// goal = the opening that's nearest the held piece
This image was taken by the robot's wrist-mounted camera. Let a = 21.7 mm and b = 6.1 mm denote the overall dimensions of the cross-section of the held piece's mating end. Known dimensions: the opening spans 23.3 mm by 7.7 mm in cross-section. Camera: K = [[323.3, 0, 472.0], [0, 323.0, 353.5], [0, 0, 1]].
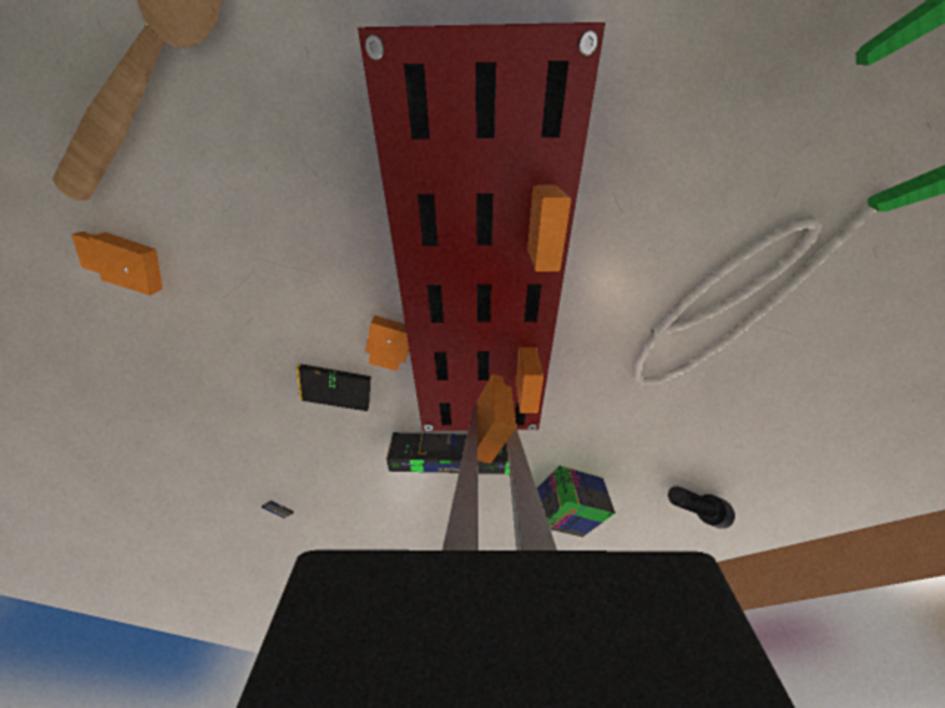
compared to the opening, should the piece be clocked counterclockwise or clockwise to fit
counterclockwise

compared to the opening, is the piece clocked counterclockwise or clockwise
clockwise

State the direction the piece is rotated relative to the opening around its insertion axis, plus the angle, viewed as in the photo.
clockwise, 22°

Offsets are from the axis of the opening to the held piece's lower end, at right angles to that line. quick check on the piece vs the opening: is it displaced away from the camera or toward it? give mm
toward the camera, 5 mm

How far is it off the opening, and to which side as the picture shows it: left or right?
3 mm to the right

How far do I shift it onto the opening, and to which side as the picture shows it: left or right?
3 mm to the left

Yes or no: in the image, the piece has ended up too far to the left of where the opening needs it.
No

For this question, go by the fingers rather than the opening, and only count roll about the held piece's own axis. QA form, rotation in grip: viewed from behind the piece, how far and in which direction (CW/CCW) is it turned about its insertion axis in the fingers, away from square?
22° CW

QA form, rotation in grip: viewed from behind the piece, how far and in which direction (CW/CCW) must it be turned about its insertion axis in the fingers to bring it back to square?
22° CCW
